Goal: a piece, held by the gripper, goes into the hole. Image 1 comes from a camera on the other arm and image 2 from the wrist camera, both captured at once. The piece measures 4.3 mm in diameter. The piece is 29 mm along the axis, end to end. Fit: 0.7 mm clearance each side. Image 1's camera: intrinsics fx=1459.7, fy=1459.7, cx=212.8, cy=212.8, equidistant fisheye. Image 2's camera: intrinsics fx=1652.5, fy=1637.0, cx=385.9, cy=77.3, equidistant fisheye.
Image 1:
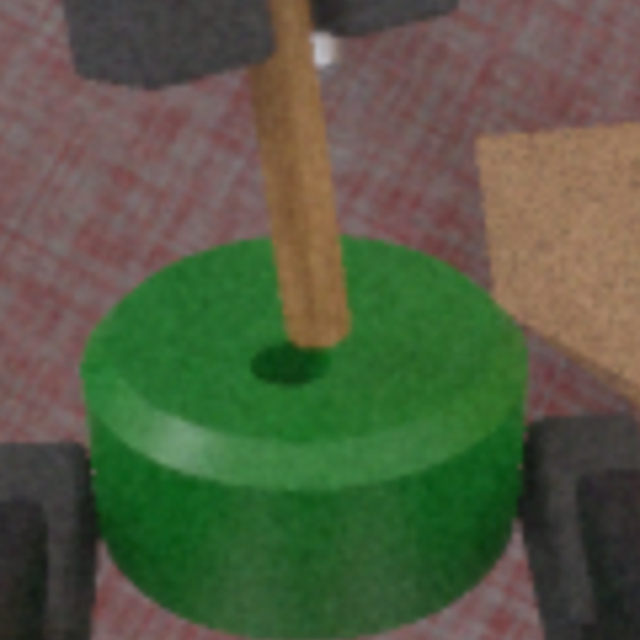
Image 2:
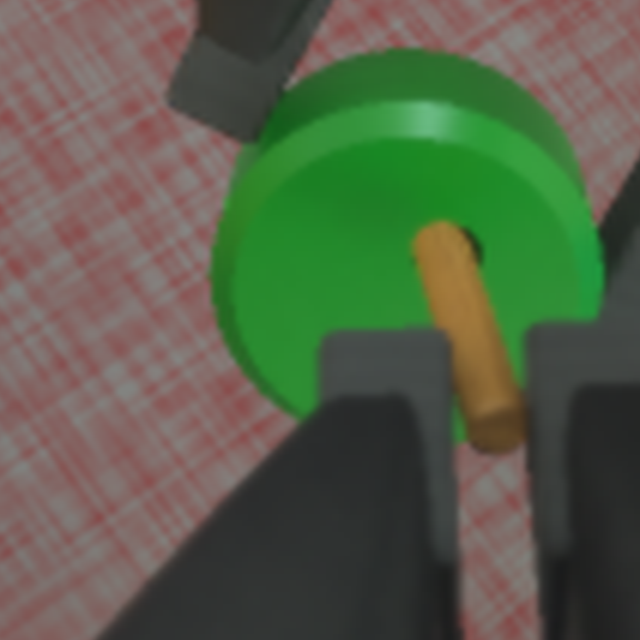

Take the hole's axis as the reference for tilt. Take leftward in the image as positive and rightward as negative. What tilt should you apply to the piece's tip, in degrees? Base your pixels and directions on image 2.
-6.7°
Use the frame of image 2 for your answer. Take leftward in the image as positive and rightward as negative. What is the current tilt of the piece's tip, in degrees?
6.7°
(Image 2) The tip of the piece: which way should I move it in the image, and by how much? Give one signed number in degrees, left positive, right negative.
-6.7°
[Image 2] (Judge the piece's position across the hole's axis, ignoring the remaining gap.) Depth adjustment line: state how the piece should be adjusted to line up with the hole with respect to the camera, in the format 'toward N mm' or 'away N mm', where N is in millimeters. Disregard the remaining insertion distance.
away 2.7 mm
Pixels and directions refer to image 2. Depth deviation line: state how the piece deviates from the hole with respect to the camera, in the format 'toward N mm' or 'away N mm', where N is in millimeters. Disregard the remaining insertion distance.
toward 2.7 mm
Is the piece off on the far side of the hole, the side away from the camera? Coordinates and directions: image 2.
No
